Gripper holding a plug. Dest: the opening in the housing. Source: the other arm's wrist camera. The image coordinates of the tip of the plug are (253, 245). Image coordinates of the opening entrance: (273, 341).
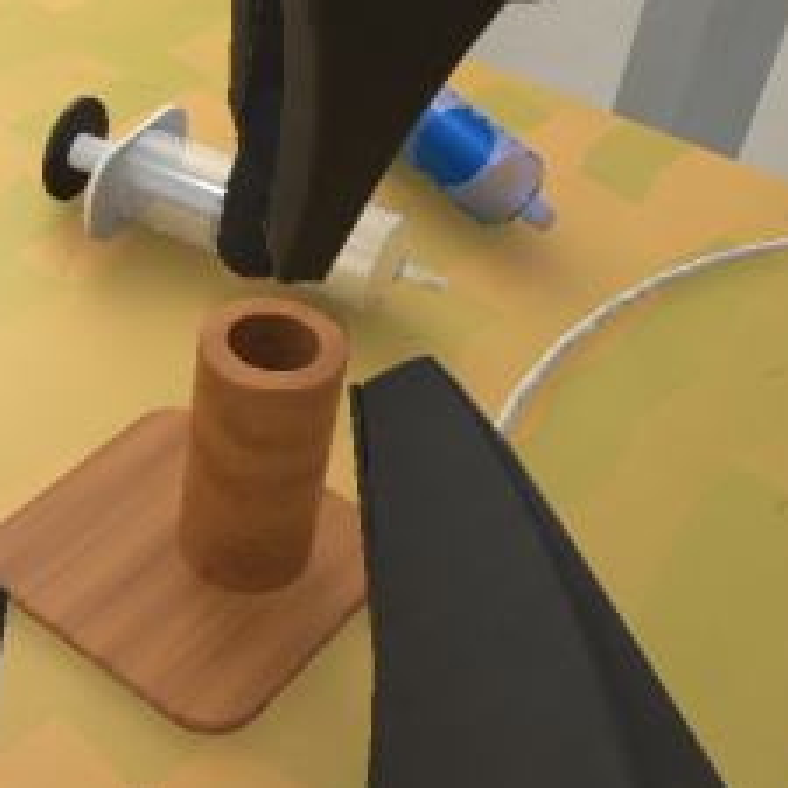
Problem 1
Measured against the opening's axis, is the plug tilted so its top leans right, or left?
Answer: Right

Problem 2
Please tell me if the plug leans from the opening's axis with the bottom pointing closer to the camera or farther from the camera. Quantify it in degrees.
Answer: Farther, 32°

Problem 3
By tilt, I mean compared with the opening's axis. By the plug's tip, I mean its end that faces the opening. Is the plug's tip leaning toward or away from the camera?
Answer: It's leaning away from the camera.

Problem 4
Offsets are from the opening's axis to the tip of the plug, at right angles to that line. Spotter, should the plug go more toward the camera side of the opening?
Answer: No

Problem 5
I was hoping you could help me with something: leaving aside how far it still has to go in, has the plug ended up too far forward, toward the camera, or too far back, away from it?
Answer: forward
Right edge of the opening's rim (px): (320, 347)
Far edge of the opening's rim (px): (276, 313)
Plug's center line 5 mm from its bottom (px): (260, 229)
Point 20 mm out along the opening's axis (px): (291, 218)
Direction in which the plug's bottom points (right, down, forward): [-0.07, 0.34, 0.94]
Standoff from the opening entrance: 0.019 m
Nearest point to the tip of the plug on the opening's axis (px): (290, 224)
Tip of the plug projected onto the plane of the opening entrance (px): (238, 363)
